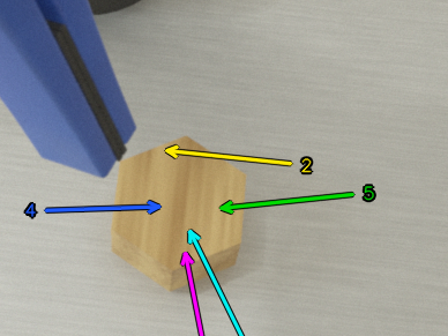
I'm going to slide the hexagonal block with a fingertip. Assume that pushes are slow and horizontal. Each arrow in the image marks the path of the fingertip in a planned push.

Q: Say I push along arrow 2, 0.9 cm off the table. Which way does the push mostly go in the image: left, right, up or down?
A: left

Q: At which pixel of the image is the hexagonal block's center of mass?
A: (178, 213)

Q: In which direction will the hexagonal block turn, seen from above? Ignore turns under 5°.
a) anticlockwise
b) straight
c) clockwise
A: a
